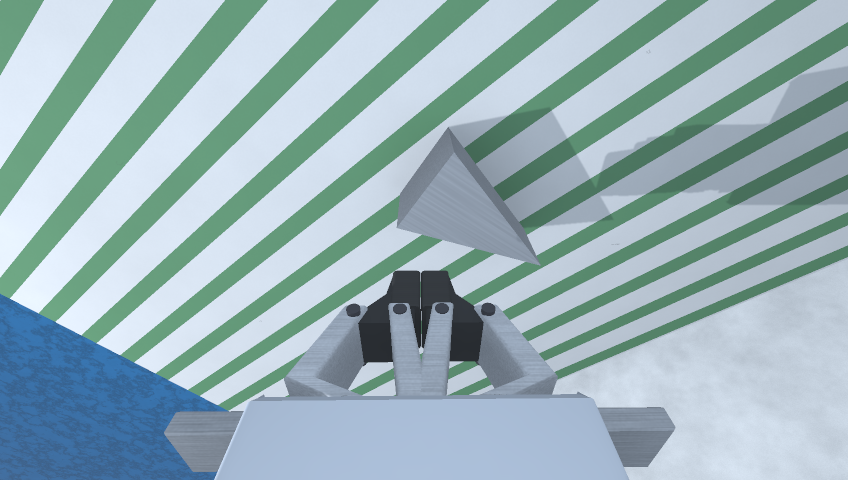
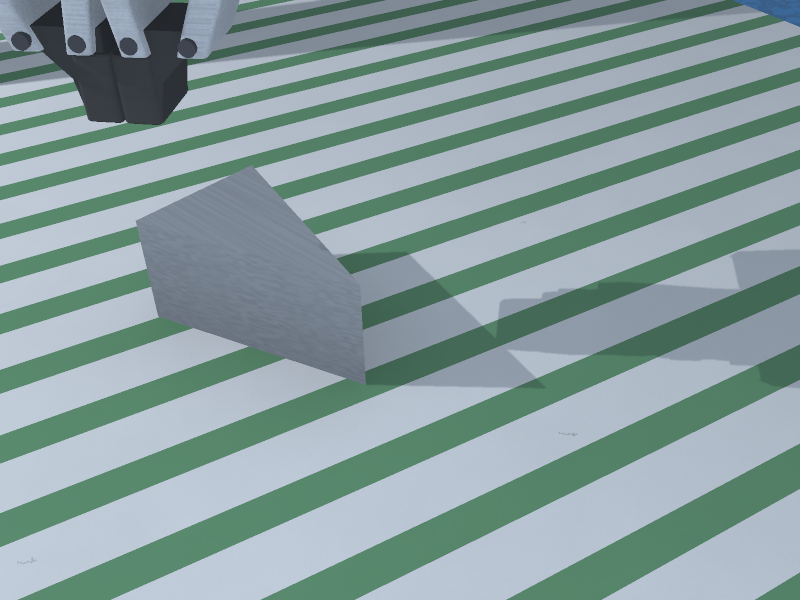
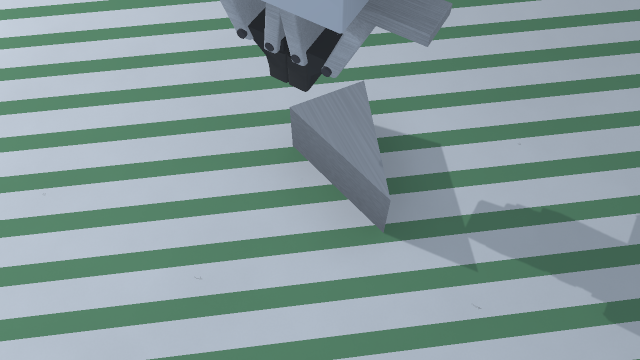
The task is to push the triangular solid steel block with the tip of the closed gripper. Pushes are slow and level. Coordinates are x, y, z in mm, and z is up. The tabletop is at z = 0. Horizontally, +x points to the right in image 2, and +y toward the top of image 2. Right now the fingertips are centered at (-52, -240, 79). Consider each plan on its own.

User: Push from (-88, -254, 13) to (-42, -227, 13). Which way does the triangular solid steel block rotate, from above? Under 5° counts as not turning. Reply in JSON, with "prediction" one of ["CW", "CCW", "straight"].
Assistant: {"prediction": "CW"}

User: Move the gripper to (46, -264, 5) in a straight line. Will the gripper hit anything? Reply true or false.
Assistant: true

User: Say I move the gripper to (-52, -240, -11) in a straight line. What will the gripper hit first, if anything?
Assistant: The triangular solid steel block

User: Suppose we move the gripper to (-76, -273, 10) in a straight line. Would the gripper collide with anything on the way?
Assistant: No
